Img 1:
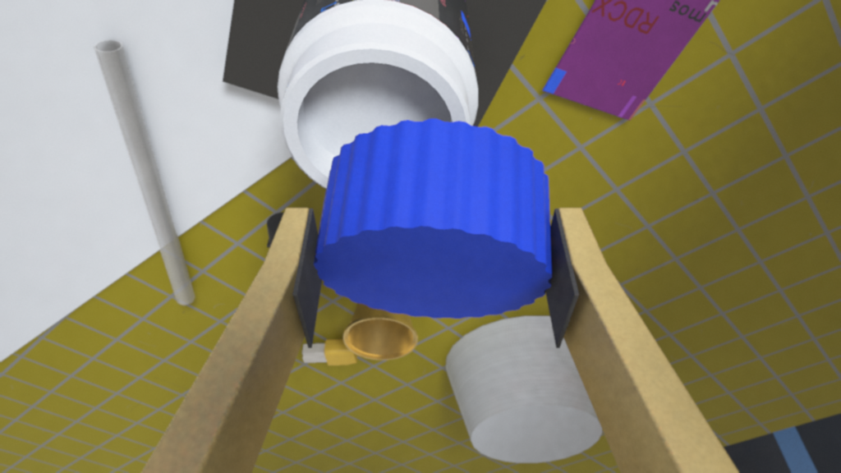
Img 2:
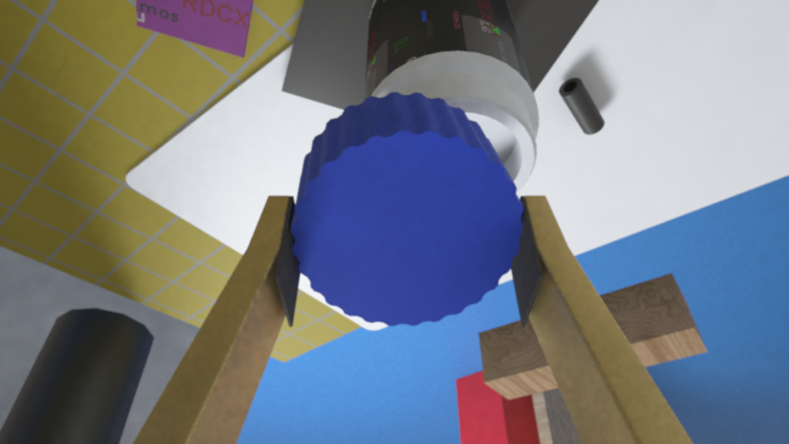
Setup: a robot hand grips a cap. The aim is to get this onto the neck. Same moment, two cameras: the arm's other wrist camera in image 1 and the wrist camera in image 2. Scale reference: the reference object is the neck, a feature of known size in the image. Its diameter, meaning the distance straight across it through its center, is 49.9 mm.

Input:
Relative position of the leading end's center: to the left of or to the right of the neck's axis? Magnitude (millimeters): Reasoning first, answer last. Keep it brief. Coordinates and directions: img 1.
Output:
Leading end at (437, 187), neck at (375, 134)
Gap along the axis ≈ 14.7 mm
Pushed straight on, it lands at (436, 152)
Its miss has a component of 61.5 px right
Scale that way ≈ 3.75 px/mm
Offset = 61.5 / 3.75 = 16.4 mm
=> 16.4 mm right

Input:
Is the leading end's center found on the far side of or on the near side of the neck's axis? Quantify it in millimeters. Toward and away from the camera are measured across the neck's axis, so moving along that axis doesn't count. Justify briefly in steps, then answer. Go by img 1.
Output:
Img 1: leading end at (437, 187), neck at (375, 134)
Img 2: leading end at (400, 188), neck at (453, 166)
Let g be the gap along the axis, d the offset away from img 1's camera, and s the offset to the right in img 1
s ≈ 16.4 mm
In img 1 it looks 11.4 mm out along the axis: 0.58 g + 0.81 d - 0.08 s = 11.4
In img 2 it looks 4.3 mm out along the axis: 0.7 g - 0.7 d - 0.14 s = 4.3
Solving: g = 14.6 mm, d = 5.2 mm
=> 5.2 mm to the far side

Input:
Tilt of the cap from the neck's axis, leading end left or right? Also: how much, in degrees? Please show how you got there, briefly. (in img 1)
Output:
Leading end at (437, 187)
20 mm back along its center line: (432, 260)
If it were straight, that would be at (439, 245)
The difference has a component of 5.2 px left
At about 4.32 px/mm, that's 5.2 / 4.32 = 1.2 mm
Its back end leans asin(1.2 / 20) = 3° that way, so its leading end points right
=> 3° right

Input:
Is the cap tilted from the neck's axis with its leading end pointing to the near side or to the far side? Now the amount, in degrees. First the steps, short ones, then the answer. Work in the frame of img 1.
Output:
Leading end at (437, 187)
20 mm back along its center line: (432, 260)
If it were straight, that would be at (439, 245)
The difference has a component of 18.4 px to the far side
At about 2.95 px/mm, that's 18.4 / 2.95 = 6.2 mm
Its back end leans asin(6.2 / 20) = 18° that way, so its leading end points to the near side
=> 18° to the near side

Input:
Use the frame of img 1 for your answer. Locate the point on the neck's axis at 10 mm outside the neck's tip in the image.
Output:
(373, 157)

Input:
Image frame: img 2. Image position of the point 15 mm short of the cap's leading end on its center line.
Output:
(405, 217)

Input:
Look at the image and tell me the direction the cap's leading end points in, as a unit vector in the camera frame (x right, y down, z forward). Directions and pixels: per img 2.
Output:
[-0.07, -0.53, 0.85]

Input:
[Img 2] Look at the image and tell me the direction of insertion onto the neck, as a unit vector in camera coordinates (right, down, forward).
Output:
[0.00, -0.77, 0.64]

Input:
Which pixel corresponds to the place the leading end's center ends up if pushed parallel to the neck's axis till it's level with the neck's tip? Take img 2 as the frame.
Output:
(399, 152)
